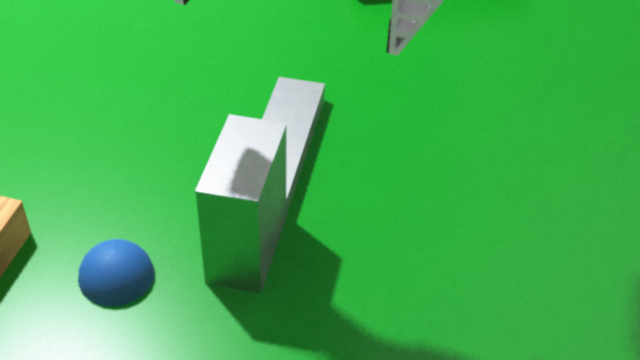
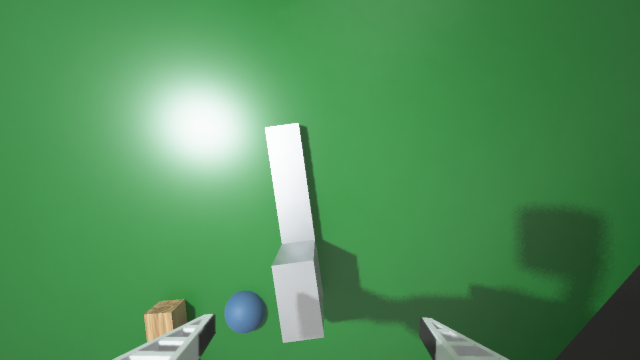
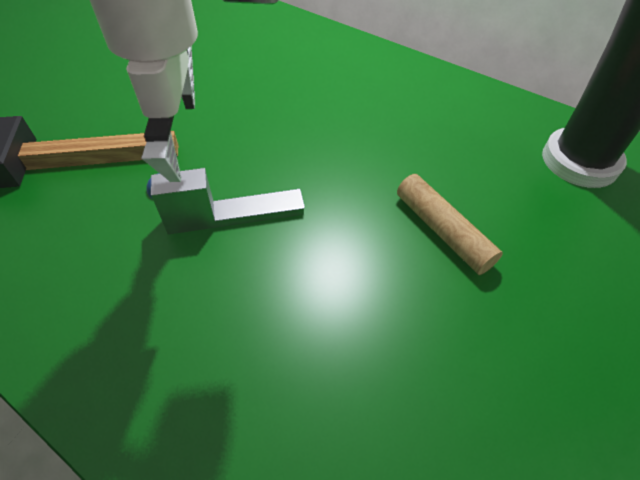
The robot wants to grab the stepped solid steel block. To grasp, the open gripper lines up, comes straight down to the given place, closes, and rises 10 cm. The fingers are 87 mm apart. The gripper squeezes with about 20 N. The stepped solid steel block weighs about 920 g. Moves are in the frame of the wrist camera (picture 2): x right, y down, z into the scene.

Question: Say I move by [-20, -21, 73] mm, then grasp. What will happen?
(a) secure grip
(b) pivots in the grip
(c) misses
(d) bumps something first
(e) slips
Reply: c
